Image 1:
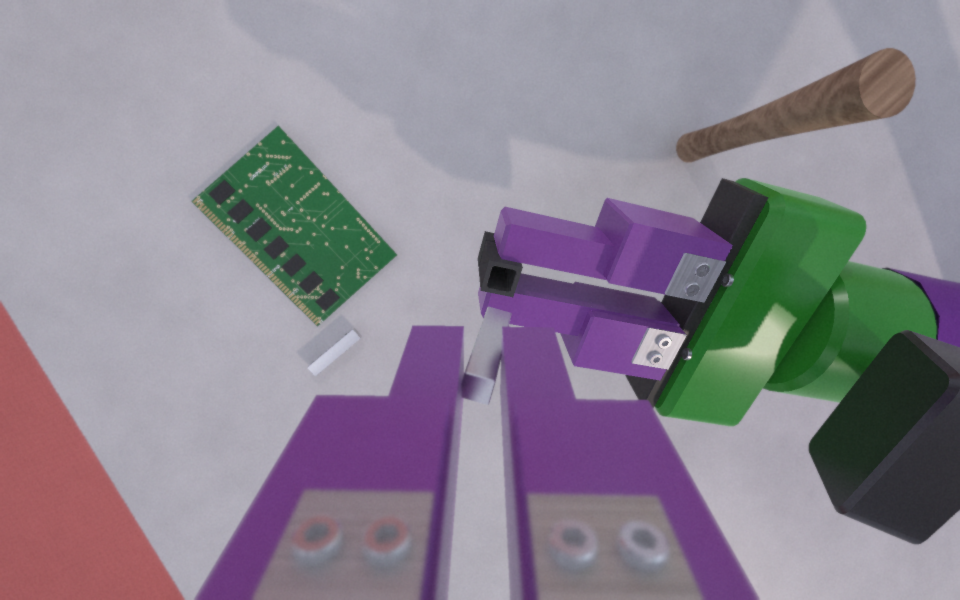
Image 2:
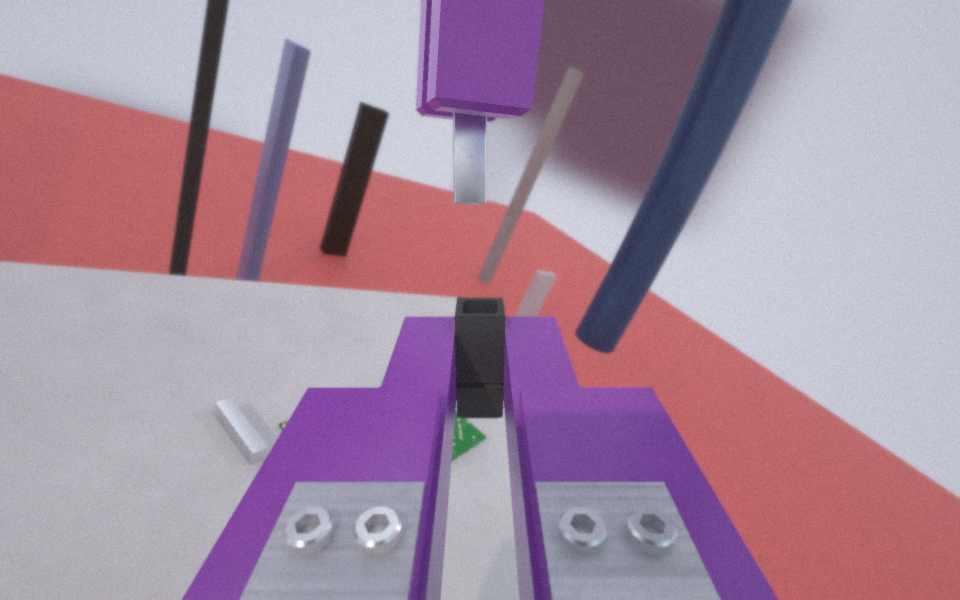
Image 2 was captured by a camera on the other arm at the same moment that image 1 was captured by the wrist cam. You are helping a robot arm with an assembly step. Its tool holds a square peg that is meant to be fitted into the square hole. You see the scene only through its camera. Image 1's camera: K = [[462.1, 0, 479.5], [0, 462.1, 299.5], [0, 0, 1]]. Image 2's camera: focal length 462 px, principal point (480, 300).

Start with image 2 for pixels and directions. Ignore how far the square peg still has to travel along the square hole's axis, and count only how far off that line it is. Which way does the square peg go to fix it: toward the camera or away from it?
Toward the camera, 3 mm.

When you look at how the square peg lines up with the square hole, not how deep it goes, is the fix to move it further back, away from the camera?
No

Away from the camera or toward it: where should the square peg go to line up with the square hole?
Toward it

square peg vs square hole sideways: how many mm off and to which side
2 mm, left

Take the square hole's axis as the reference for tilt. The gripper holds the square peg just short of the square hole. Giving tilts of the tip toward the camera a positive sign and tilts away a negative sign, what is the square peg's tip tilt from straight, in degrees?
+13°

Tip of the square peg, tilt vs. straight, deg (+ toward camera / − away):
13°
